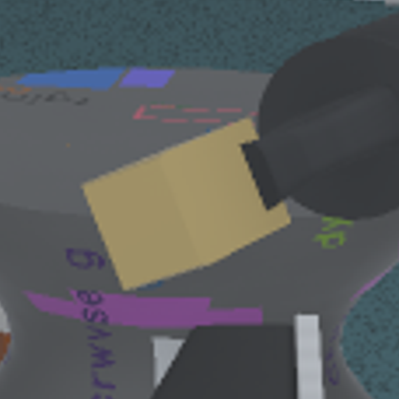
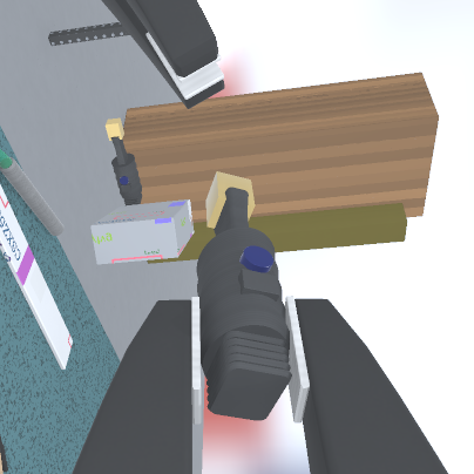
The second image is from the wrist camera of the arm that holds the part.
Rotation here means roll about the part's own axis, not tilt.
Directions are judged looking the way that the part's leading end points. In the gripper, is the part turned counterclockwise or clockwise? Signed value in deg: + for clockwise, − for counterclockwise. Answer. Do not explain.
16.6
